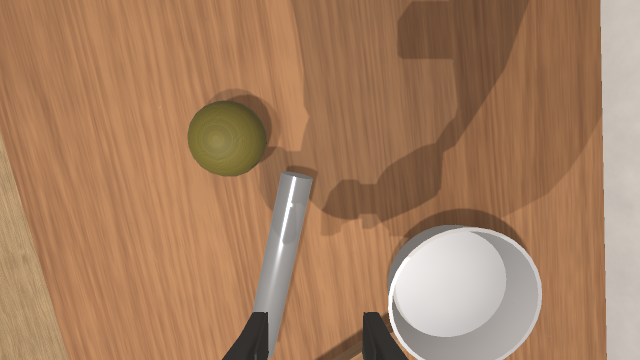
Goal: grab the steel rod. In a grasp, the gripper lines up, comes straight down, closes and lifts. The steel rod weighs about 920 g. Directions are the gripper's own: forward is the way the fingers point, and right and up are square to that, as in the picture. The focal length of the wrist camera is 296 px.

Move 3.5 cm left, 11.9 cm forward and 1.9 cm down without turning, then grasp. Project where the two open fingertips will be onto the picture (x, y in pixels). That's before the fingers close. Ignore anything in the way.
(251, 268) and (305, 268)

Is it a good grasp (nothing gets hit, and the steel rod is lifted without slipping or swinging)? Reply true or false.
false

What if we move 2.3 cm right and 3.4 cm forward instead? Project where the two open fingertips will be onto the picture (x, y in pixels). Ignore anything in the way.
(312, 298) and (389, 298)

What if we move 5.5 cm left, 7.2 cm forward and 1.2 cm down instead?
(212, 286) and (277, 286)

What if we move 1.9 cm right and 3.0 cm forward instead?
(306, 301) and (385, 301)

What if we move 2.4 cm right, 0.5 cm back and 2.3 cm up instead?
(313, 296) and (411, 297)
